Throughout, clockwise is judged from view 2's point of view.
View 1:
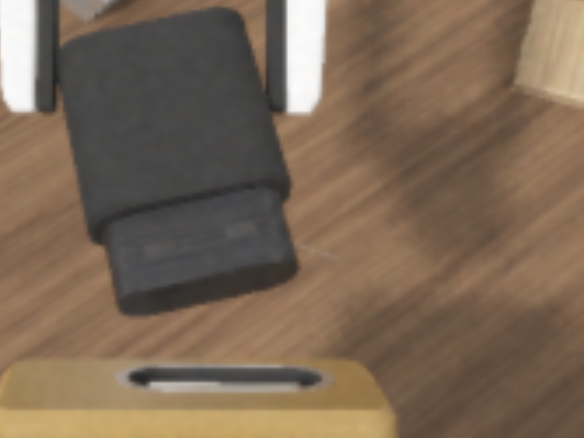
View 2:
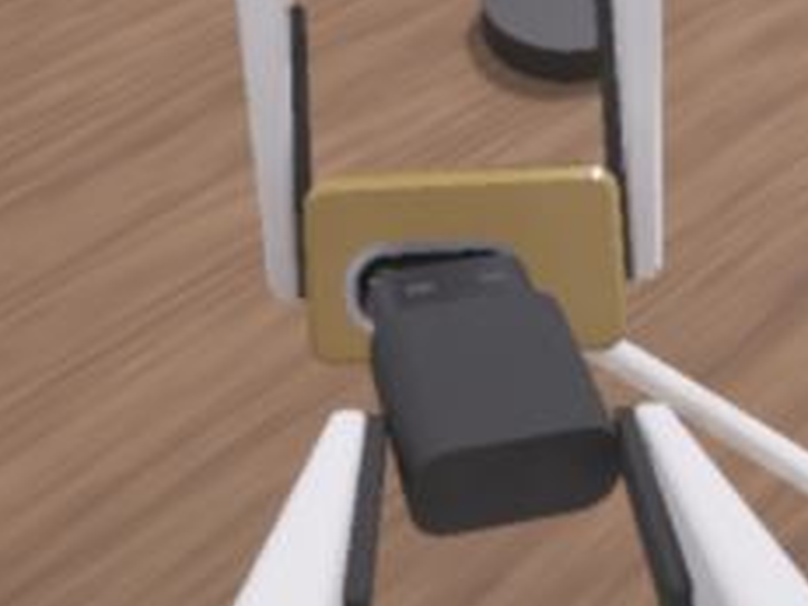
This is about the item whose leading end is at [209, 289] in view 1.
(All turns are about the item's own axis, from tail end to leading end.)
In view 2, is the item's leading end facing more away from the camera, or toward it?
away
